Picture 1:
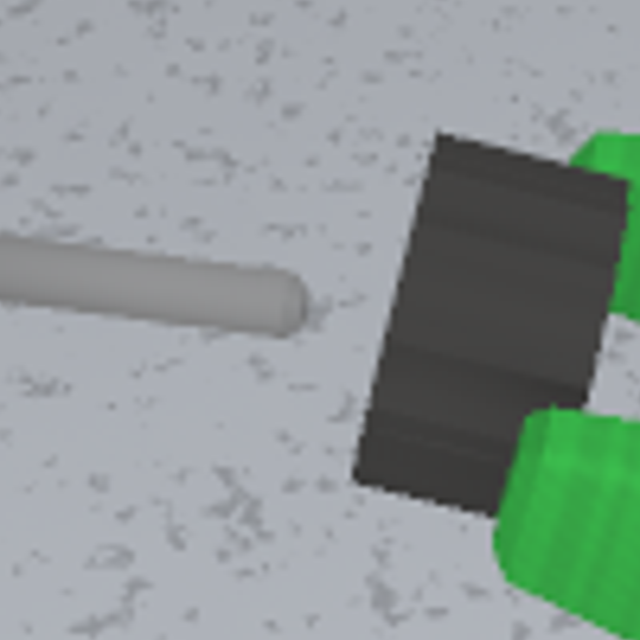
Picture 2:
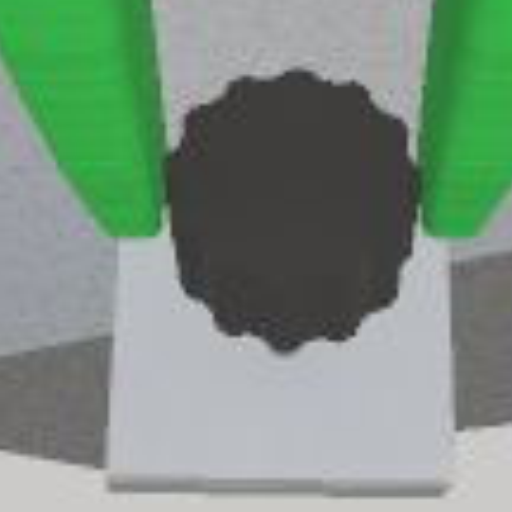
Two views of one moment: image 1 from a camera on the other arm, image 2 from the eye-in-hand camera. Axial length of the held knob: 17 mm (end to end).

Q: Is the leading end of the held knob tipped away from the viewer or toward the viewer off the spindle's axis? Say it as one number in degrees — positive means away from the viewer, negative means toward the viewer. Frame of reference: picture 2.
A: -10.9
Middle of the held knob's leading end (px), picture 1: (393, 306)
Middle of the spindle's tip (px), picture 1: (305, 307)
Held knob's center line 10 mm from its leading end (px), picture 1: (506, 334)
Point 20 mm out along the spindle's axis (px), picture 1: (535, 336)
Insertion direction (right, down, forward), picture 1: [-0.98, -0.12, 0.17]
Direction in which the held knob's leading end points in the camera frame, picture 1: [-0.97, -0.24, -0.01]
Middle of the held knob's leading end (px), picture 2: (292, 243)
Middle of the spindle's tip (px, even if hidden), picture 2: (305, 265)
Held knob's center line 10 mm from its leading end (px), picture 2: (292, 202)
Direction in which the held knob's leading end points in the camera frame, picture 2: [0.00, 0.55, 0.83]
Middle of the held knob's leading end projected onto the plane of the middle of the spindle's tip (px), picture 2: (288, 259)
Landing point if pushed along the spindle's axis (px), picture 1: (312, 296)
